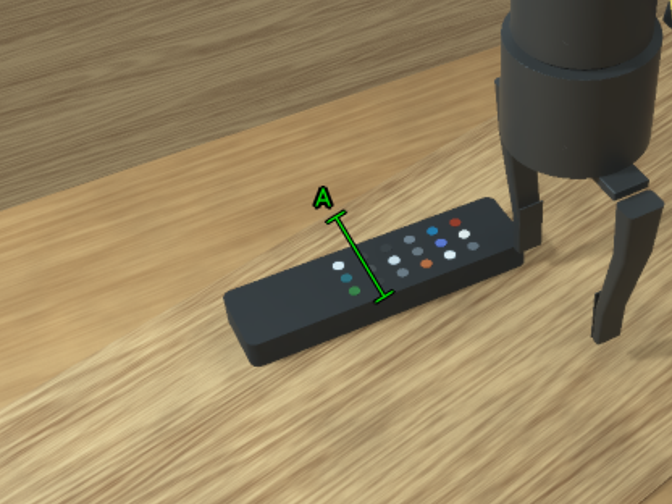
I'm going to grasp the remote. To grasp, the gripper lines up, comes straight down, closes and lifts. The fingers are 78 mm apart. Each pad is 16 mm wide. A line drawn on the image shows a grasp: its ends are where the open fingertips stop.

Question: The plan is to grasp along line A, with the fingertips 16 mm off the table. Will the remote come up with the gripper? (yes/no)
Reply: no
